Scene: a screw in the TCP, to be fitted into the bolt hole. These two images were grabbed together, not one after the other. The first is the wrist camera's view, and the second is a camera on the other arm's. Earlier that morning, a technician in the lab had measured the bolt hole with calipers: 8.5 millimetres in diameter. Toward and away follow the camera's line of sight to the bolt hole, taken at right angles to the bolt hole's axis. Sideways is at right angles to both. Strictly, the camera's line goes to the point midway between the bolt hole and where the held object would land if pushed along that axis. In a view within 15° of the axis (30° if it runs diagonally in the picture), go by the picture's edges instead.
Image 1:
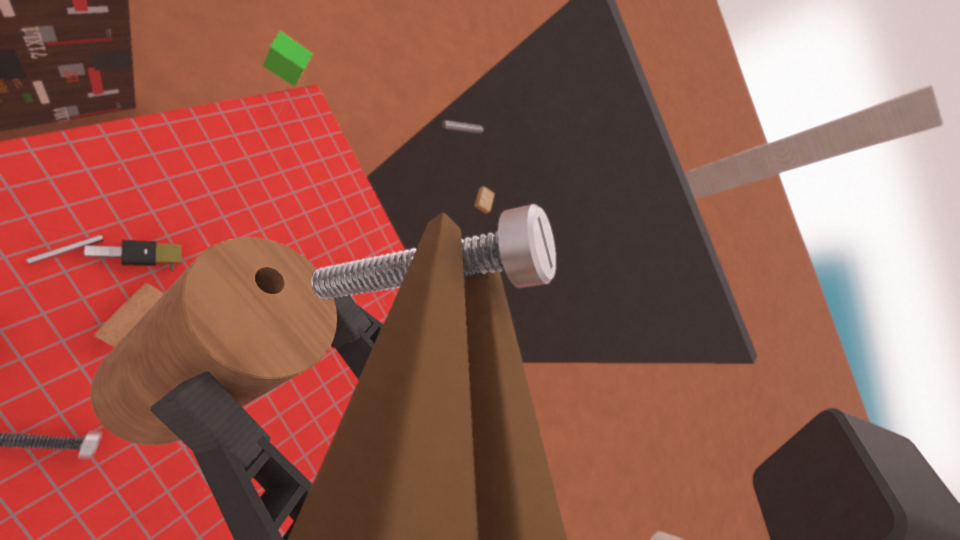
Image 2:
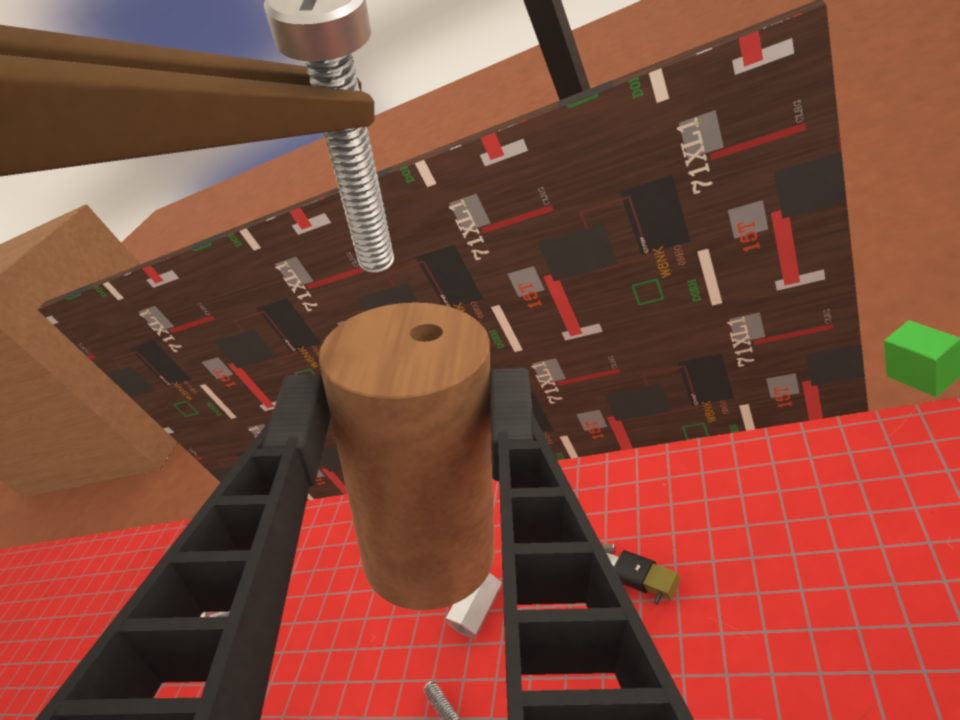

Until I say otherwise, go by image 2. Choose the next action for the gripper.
Tilt the screw's tail end 3 deg right and 19 deg away from the camera, pivoting on its tip. Shift the screw 9.8 mm right and 7.7 mm away from the camera. Then push it straight in.
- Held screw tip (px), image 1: (322, 283)
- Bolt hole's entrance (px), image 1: (270, 280)
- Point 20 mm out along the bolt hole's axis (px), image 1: (307, 248)
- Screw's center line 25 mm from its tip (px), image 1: (407, 268)
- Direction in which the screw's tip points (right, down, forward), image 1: [-0.90, 0.15, 0.41]
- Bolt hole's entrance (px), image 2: (426, 332)
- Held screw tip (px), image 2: (376, 260)
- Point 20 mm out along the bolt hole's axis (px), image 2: (419, 261)
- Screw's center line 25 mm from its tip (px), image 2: (354, 167)
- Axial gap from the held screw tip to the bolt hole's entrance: 24.9 mm
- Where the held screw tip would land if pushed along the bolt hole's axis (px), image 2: (389, 353)
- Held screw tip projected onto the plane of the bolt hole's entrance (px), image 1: (271, 321)
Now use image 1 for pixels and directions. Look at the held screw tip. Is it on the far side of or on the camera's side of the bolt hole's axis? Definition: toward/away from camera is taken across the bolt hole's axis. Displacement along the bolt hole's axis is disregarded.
Camera's side
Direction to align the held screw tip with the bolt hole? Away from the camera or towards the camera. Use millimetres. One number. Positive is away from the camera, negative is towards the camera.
8.6
